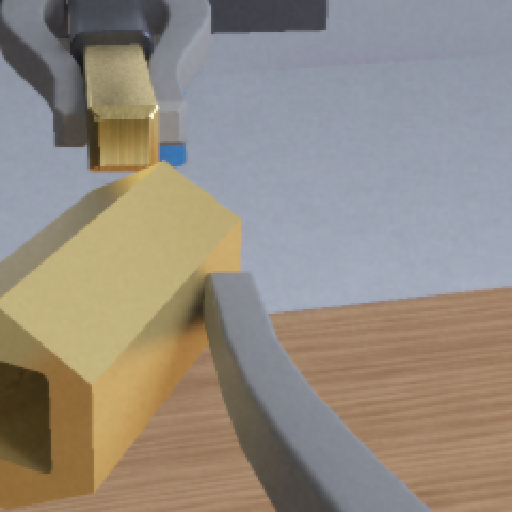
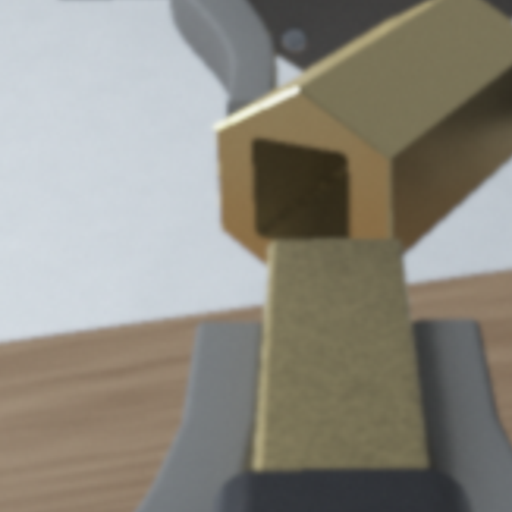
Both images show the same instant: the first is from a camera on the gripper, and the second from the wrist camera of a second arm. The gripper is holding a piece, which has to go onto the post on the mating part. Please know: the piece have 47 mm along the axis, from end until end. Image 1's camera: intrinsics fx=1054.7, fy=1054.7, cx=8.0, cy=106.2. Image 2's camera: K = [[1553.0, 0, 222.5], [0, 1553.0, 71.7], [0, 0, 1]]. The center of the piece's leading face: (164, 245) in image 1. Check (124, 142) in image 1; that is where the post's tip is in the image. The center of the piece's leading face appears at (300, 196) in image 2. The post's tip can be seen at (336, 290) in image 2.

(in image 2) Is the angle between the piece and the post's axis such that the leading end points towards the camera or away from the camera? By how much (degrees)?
1° away
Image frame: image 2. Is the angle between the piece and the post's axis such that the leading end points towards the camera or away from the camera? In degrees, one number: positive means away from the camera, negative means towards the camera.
1
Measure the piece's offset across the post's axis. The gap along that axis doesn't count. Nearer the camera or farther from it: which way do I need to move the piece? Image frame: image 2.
Nearer the camera.
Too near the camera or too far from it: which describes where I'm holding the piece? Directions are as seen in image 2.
Too far from it.
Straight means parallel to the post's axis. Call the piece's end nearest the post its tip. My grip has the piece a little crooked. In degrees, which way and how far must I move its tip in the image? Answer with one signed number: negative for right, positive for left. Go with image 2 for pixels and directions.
-28°
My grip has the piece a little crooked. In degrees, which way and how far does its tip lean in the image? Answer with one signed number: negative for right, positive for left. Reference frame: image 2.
28°
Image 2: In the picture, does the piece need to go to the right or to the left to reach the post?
It needs to go to the right.
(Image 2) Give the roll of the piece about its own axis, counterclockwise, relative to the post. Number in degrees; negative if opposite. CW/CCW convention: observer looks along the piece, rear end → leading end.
0
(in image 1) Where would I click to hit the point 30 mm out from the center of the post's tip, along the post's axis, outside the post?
(136, 213)
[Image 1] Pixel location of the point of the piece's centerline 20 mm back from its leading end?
(105, 304)
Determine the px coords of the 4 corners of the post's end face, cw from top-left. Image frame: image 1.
(94, 115), (154, 113), (154, 169), (95, 170)
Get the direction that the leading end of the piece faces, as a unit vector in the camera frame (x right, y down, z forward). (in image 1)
[0.51, -0.29, 0.81]
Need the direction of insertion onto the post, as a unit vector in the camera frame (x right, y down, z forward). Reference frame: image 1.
[0.04, -0.32, 0.95]
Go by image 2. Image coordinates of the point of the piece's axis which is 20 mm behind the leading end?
(376, 140)
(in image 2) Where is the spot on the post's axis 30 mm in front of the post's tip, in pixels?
(333, 173)
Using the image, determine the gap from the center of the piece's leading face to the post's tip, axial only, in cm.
3.28
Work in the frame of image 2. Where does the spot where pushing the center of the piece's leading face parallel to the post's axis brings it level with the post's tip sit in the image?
(296, 327)
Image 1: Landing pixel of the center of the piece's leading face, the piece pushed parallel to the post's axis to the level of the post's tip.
(146, 163)
